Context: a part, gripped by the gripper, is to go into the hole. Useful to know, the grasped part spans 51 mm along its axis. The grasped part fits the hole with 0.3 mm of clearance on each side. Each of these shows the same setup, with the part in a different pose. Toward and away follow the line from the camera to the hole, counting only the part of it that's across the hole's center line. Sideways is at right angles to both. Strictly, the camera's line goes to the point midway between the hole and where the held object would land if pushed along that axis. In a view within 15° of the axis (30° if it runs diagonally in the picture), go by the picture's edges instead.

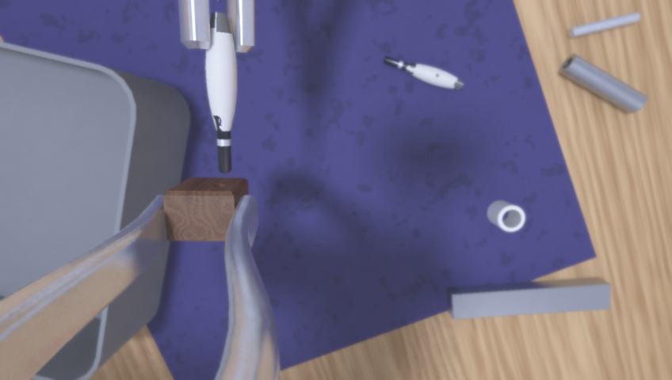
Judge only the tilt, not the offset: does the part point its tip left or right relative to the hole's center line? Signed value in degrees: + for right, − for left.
-1

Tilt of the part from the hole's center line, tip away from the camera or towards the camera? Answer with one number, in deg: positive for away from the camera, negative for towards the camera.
3

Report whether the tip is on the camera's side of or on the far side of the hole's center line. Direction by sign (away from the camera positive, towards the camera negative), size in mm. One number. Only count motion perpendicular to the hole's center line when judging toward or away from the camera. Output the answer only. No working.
-5.7

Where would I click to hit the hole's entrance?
[220, 185]

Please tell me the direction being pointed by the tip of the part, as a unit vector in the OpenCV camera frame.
[-0.05, 0.96, 0.29]

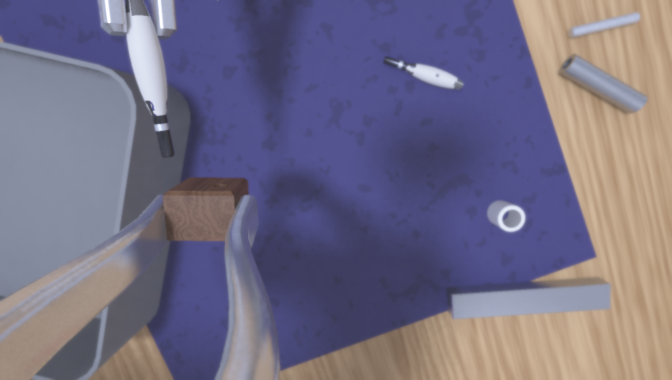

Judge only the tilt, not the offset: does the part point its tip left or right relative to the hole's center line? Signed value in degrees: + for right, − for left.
6

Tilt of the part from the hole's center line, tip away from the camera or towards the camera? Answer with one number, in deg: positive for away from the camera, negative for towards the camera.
2

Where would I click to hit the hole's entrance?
[220, 185]

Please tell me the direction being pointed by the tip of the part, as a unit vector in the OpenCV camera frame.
[0.07, 0.95, 0.31]

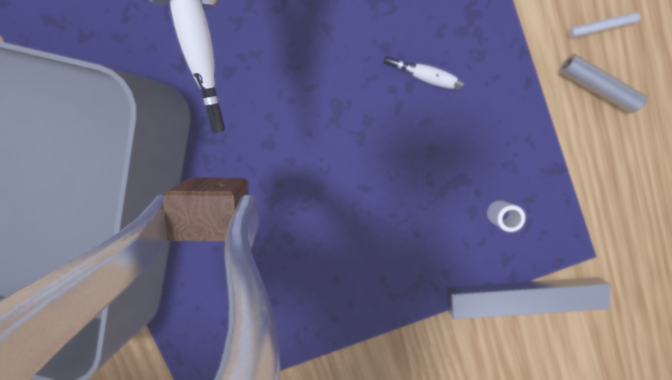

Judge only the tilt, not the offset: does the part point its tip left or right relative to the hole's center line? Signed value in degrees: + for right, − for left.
11

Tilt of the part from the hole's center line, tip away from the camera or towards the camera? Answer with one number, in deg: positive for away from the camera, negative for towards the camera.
3

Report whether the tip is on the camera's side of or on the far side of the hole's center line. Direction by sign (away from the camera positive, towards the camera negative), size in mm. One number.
-5.3

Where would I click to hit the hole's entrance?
[220, 185]

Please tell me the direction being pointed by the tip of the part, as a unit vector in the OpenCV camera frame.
[0.15, 0.93, 0.34]

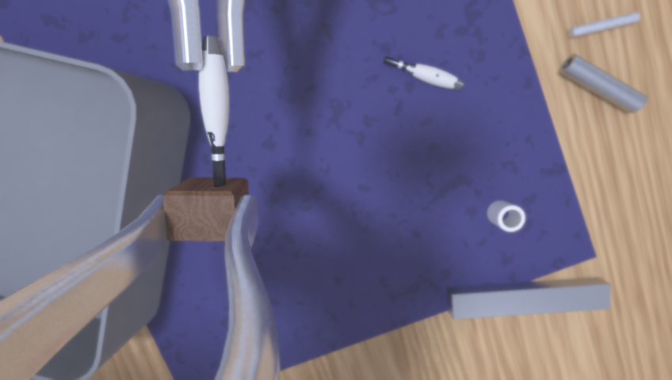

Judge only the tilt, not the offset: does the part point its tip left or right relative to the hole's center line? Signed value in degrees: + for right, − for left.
0

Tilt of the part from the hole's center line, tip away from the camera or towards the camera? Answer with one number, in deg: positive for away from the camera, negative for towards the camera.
0

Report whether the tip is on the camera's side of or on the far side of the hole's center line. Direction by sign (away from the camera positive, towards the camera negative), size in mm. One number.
0.0

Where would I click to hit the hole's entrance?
[220, 185]

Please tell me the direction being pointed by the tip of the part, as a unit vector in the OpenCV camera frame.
[-0.02, 0.97, 0.25]

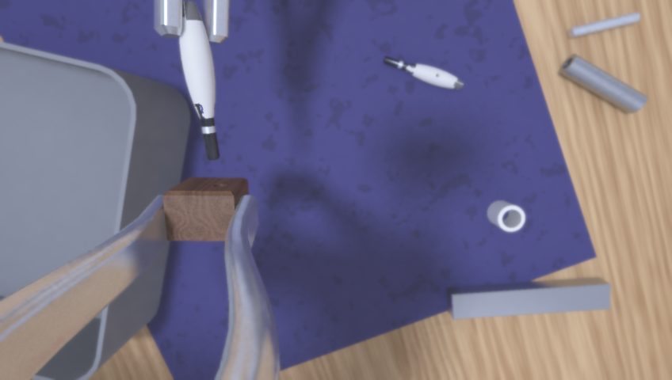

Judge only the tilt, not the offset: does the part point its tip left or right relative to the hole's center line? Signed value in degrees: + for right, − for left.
5

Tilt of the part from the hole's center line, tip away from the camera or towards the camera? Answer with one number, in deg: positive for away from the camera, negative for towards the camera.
1

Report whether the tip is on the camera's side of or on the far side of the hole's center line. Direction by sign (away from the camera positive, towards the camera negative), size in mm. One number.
-1.1

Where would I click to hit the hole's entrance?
[220, 185]

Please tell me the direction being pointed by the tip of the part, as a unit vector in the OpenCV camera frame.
[0.07, 0.96, 0.29]

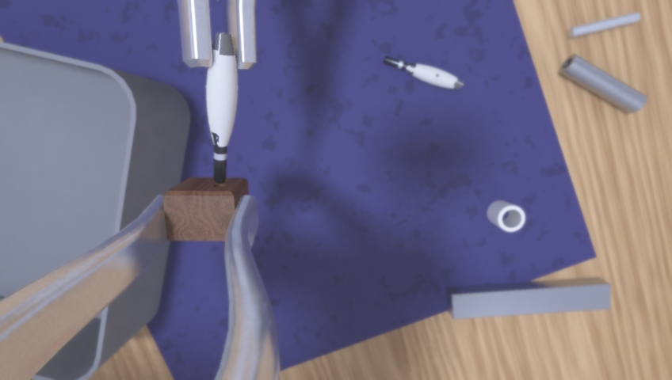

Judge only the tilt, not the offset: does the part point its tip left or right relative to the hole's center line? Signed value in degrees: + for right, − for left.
-4

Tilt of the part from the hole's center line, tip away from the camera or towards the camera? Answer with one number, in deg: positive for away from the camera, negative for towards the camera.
15

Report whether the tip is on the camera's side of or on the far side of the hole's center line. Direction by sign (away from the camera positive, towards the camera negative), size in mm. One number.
0.1

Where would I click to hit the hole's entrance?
[220, 185]

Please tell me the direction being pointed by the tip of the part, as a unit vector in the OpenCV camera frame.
[-0.17, 0.88, 0.45]

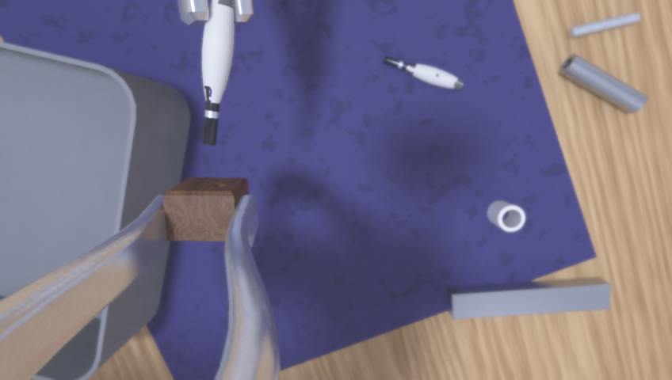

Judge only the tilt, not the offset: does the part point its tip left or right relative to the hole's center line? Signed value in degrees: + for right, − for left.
-9

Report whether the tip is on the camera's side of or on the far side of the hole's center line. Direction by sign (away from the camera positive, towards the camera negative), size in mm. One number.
-1.4

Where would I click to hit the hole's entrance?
[220, 185]

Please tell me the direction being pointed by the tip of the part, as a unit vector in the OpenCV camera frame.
[-0.17, 0.96, 0.24]

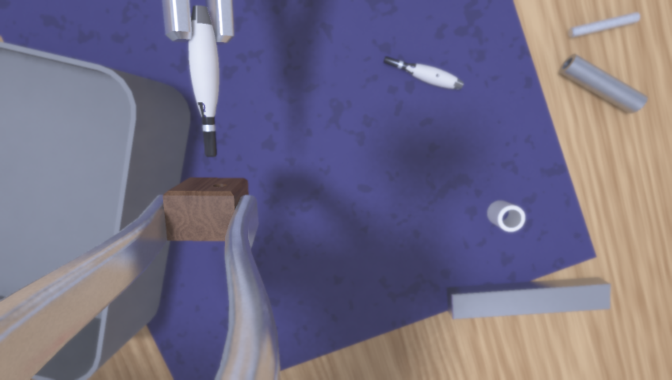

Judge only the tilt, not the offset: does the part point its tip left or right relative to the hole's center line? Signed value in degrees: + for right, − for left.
0

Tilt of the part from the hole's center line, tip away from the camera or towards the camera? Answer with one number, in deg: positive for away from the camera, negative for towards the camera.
0

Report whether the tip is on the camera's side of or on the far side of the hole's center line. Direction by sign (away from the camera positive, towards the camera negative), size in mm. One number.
4.9

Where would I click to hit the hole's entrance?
[220, 185]

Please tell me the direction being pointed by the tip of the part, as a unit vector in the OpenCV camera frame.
[-0.01, 0.97, 0.25]
